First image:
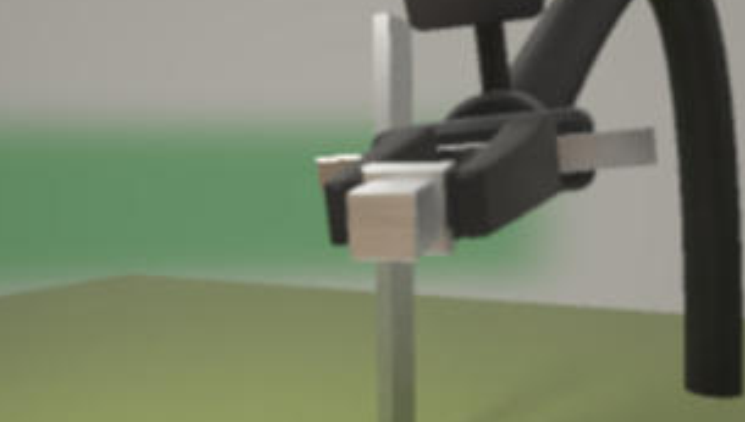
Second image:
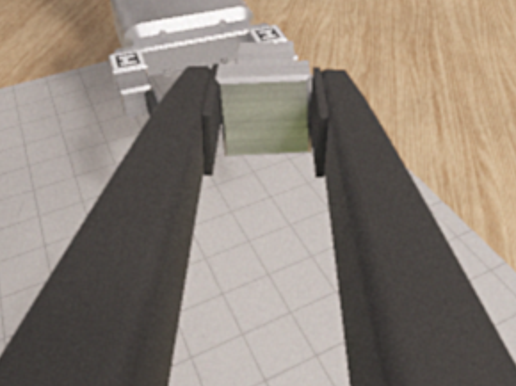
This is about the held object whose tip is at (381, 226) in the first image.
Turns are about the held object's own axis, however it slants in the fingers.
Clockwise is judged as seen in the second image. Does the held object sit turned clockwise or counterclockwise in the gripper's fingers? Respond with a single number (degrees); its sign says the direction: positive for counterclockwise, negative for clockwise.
4
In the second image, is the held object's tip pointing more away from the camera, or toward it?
away
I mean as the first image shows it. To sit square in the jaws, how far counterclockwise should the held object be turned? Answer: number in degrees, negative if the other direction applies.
4
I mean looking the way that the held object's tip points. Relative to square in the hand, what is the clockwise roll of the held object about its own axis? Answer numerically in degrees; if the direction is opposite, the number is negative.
-4
